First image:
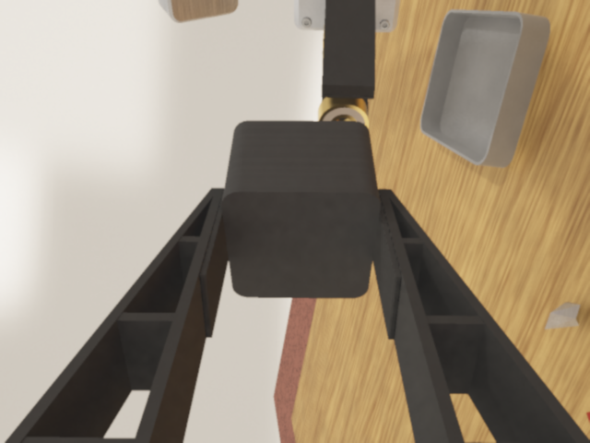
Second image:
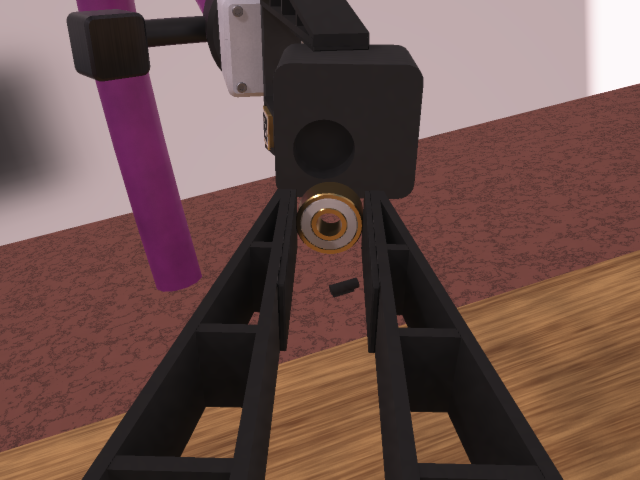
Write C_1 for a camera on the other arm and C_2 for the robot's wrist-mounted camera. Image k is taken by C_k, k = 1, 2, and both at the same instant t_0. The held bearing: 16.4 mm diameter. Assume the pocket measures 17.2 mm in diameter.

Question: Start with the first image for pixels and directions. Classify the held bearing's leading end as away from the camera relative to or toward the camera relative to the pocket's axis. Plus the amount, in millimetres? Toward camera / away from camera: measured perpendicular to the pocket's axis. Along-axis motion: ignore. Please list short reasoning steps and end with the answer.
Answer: The first image: leading end at (343, 125), pocket at (316, 160)
The second image: leading end at (330, 211), pocket at (324, 149)
Let g be the gap along the axis, d the offset away from the first image's camera, and s the offset to the right in the first image
s ≈ 8.7 mm
In the first image it looks 10.9 mm out along the axis: 0.61 g - 0.79 d + 0.04 s = 10.9
In the second image it looks 2.5 mm across the axis (right is positive): 1.0 d - 0.06 s = 2.5
Solving: g = 21.2 mm, d = 3.0 mm
So: away, 3.0 mm
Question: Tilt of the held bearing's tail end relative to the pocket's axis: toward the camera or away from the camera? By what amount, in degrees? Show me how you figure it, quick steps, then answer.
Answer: Leading end at (343, 125)
10 mm back along its center line: (341, 107)
If it were straight, that would be at (341, 108)
The difference has a component of 1.3 px toward the camera
At about 2.59 px/mm, that's 1.3 / 2.59 = 0.5 mm
Its tail end leans asin(0.5 / 10) = 3° that way, so its leading end points away from the camera
So: toward, 3°
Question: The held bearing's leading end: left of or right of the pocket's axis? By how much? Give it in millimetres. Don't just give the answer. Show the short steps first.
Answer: Leading end at (343, 125), pocket at (316, 160)
Gap along the axis ≈ 21.3 mm
Pushed straight in, it lands at (347, 167)
Its miss has a component of 29.9 px right
Scale that way ≈ 3.44 px/mm
Offset = 29.9 / 3.44 = 8.7 mm
So: right, 8.7 mm
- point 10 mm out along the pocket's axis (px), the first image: (316, 140)
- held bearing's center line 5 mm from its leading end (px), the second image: (329, 220)
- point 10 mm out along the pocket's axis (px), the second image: (323, 162)
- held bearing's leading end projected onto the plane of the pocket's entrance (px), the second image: (331, 180)
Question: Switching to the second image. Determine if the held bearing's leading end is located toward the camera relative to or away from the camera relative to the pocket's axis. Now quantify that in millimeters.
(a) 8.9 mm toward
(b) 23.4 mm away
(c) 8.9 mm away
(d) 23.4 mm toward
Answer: c
